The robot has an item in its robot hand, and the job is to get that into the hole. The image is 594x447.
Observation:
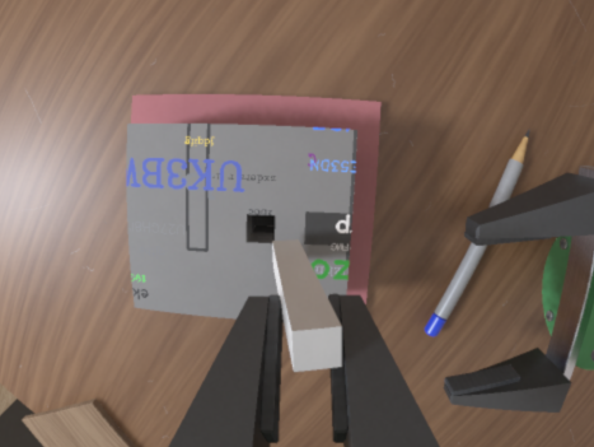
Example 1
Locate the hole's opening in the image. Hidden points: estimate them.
[260, 229]
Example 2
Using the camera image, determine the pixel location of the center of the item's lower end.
[285, 253]
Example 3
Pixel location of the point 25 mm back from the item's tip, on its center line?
[295, 282]
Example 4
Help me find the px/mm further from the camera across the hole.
3.0
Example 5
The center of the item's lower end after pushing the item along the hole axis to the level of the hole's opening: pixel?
[286, 247]
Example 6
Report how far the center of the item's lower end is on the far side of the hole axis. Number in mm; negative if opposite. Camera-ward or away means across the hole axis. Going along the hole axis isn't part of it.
3.6
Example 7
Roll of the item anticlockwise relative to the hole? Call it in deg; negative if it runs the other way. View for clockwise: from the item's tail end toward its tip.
4
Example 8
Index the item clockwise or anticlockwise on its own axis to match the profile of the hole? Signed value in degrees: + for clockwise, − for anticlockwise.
4
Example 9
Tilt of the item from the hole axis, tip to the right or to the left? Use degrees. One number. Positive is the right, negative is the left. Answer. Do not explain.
-7
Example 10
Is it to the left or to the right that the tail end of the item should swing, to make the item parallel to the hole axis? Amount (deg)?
7 degrees left
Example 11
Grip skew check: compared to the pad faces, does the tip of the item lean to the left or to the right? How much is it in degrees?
9 degrees left
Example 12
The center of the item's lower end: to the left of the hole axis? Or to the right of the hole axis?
right
